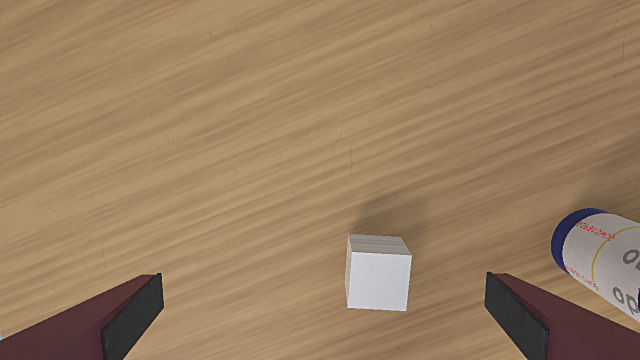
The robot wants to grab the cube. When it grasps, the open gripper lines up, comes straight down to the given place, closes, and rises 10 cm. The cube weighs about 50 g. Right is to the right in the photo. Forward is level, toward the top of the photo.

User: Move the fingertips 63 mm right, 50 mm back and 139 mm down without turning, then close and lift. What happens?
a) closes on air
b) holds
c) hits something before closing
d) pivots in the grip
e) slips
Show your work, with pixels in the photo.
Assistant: Open fingertips: [338, 270] and [493, 269]
Their height above the table: 23 mm
Way in: clear.
The fingers overlap it by 15 mm from their tips.
Width at the pads: 38 mm
Once gripped, the pads press on it head-on.
Weight: about 50 g
Center of mass: [375, 270], 2 mm horizontally from the middle of where it's gripped
The pads can hold that.
Answer: b

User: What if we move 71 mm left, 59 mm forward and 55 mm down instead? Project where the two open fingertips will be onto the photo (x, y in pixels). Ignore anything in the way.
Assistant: [39, 108] and [280, 106]

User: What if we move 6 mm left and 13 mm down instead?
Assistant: [160, 274] and [455, 273]

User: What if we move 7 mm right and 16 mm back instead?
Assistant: [186, 334] and [501, 333]

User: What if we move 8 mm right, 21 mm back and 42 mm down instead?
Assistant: [221, 291] and [462, 290]
